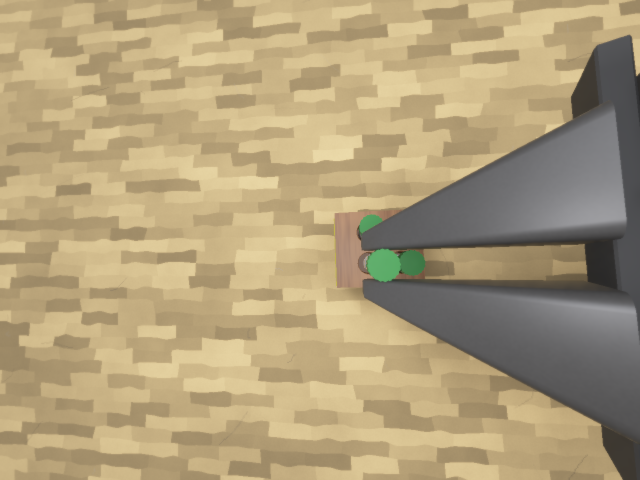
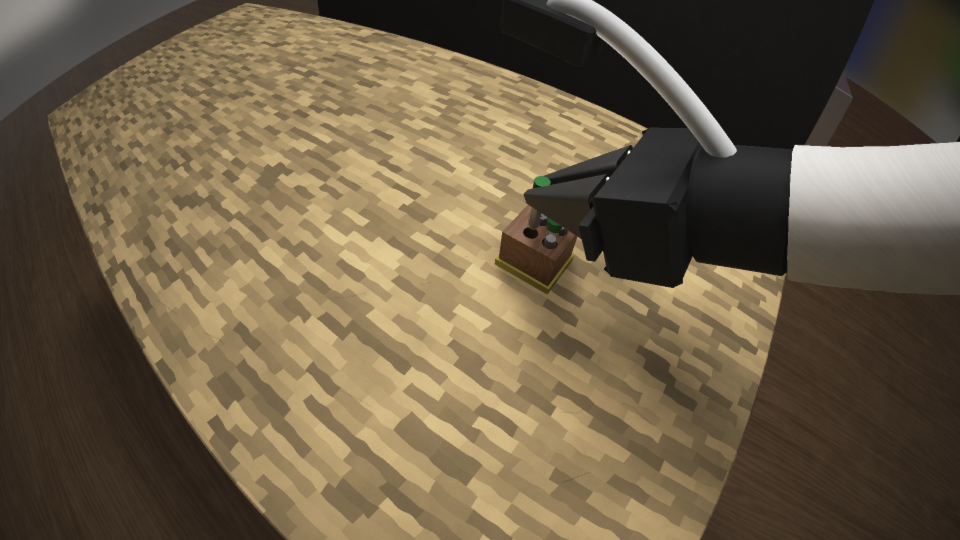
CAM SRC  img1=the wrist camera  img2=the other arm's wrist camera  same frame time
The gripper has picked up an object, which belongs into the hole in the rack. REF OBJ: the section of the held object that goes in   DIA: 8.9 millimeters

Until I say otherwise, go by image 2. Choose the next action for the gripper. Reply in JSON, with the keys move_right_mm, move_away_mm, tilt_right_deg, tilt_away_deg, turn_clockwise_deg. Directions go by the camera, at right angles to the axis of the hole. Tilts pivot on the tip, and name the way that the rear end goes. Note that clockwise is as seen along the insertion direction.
{"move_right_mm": -0.8, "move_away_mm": 0.3, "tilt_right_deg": 0, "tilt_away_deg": 0, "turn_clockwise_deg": 0}

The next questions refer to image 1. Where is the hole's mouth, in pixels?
(369, 263)

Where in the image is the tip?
(372, 263)

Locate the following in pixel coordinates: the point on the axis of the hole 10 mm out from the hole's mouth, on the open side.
(370, 263)

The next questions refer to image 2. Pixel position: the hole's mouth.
(530, 232)

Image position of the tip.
(533, 225)

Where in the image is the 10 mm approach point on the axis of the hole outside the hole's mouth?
(532, 223)

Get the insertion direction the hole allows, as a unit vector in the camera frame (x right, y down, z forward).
[-0.05, 0.61, 0.79]

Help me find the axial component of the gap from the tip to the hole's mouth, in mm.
8 mm

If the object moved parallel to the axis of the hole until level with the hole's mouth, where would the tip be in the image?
(531, 233)

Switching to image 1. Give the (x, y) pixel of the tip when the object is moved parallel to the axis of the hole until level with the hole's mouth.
(370, 263)
